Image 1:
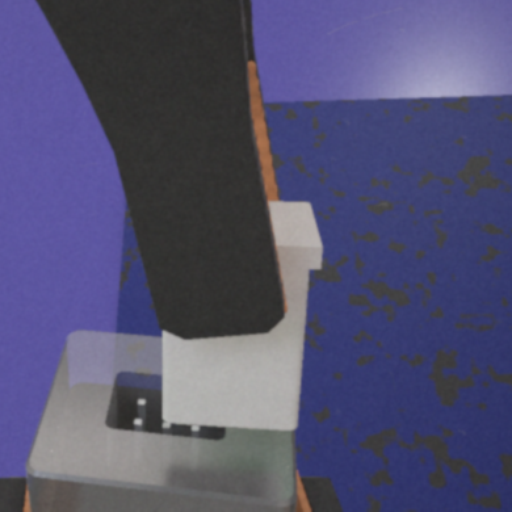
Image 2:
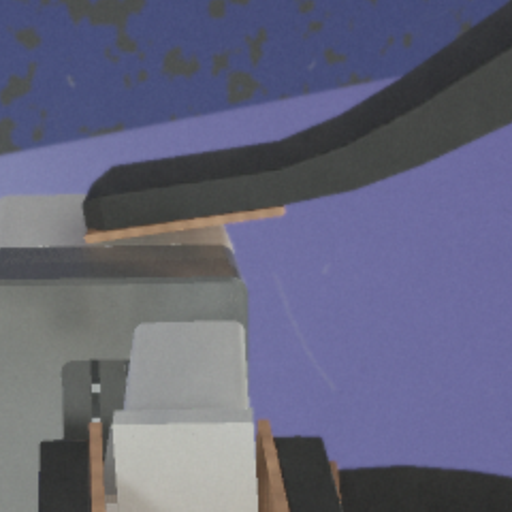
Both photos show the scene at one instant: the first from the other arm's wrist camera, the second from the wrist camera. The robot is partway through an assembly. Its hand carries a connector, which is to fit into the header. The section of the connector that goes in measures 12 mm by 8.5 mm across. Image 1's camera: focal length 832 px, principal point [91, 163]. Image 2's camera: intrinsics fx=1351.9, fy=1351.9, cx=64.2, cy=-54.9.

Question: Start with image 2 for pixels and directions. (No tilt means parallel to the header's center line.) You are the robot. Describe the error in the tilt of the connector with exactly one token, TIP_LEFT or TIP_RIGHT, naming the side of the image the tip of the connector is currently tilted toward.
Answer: TIP_RIGHT
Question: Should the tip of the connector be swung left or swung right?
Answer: It should be swung left.
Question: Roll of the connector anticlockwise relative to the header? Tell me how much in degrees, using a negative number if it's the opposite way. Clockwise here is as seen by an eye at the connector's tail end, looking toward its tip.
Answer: 3.2
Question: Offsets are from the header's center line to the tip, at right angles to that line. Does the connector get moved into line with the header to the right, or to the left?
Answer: left
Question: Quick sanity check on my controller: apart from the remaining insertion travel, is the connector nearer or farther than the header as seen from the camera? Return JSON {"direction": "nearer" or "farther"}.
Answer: {"direction": "nearer"}
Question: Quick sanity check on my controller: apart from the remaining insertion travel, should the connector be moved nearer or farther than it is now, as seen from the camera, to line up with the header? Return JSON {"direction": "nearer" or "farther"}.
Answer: {"direction": "farther"}
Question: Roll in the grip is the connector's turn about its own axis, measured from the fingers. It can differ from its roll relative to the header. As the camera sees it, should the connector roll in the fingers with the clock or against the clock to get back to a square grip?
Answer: with the clock
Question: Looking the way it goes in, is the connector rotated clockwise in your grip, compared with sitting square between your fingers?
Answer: No
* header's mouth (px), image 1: [168, 403]
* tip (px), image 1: [228, 399]
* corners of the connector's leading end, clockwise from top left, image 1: [166, 369], [289, 376], [298, 433], [162, 424]
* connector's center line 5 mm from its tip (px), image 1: [230, 354]
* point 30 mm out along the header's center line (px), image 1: [170, 147]
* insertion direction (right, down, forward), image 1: [0.03, 0.89, 0.45]
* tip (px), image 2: [192, 393]
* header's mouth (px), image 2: [114, 430]
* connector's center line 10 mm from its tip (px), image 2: [190, 457]
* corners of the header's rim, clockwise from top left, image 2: [61, 360], [166, 358], [167, 498], [63, 500]
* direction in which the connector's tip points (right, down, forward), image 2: [0.11, -0.12, 0.99]
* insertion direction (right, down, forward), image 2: [0.00, -0.11, 0.99]
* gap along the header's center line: 6.8 mm
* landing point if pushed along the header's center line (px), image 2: [185, 357]
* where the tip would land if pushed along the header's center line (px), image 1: [225, 453]
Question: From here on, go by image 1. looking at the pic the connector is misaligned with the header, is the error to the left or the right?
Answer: to the right
